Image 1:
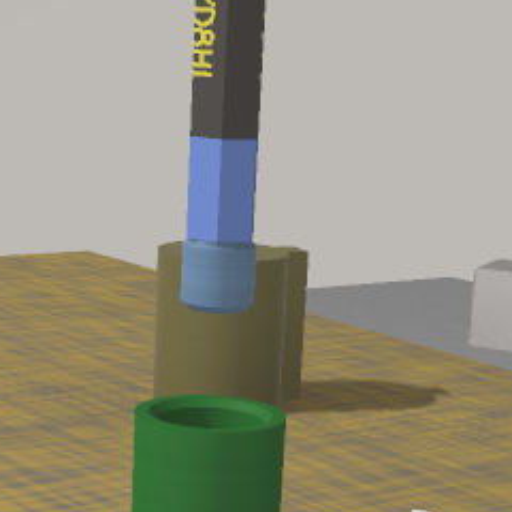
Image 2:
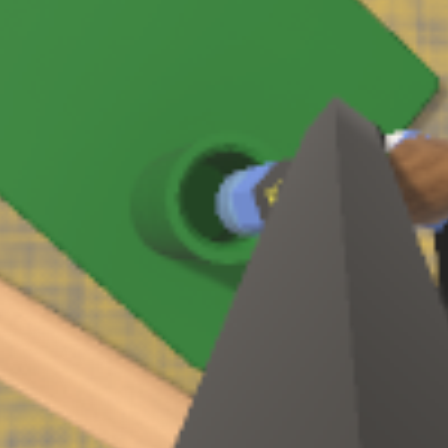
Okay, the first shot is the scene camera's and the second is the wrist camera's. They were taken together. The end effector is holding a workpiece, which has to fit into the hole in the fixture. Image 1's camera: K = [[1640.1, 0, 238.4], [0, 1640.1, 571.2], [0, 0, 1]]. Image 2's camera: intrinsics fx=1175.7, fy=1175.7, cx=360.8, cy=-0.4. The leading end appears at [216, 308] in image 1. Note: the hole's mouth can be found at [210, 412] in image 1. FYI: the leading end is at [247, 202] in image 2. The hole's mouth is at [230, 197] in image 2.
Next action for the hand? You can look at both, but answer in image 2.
It's lined up and straight, so guide it straight in.
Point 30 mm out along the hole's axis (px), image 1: [219, 203]
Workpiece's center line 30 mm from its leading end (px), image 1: [226, 87]
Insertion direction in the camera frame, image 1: [-0.05, 0.94, 0.33]
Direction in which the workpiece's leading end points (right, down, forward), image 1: [-0.05, 0.94, 0.33]
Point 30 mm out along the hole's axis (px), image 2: [275, 190]
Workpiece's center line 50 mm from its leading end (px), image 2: [345, 190]
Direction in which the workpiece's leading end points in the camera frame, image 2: [-0.32, 0.19, 0.93]
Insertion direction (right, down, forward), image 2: [-0.32, 0.19, 0.93]
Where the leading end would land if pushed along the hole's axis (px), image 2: [226, 205]
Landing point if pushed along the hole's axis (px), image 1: [211, 415]
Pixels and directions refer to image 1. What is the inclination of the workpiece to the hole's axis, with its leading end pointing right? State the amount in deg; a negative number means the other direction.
0
